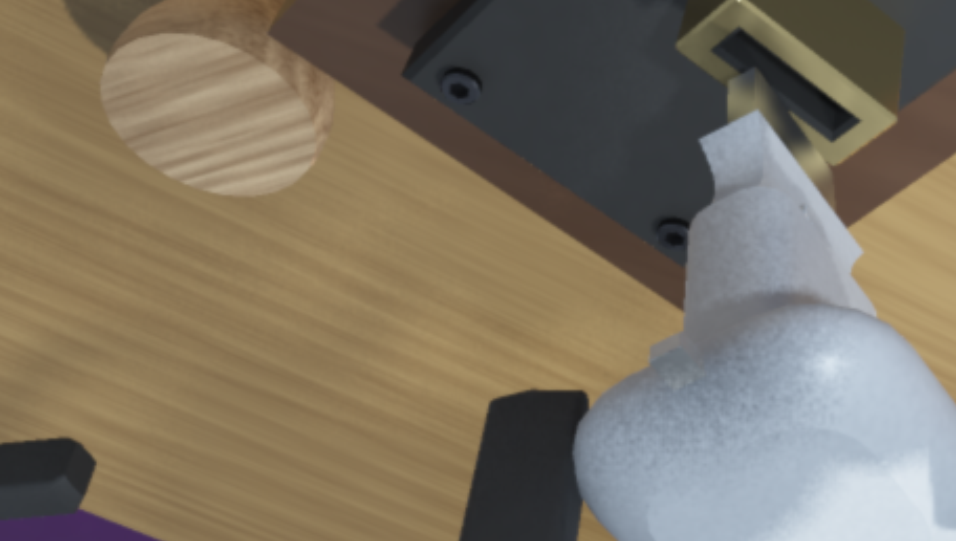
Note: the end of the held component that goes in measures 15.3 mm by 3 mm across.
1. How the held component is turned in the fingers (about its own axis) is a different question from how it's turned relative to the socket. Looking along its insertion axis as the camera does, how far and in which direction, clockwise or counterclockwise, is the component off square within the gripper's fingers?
It's 31° counterclockwise off square in the fingers.
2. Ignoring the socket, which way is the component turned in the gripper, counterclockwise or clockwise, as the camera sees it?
It's turned counterclockwise in the gripper.
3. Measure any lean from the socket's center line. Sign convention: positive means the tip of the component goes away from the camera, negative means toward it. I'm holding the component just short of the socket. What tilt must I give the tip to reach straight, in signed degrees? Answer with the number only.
-8
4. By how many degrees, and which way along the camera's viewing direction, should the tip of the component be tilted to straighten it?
8° toward the camera
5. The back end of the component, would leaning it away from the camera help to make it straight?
Yes
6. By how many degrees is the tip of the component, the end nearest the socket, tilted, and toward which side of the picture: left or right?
6° to the left
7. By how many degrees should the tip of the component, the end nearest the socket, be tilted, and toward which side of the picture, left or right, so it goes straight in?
6° to the right
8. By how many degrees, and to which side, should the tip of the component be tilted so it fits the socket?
6° to the right
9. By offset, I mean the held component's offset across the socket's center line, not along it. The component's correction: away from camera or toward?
Toward the camera.
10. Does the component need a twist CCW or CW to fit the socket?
It needs a 17° twist CCW.
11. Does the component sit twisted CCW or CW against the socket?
It sits twisted 17° CW.
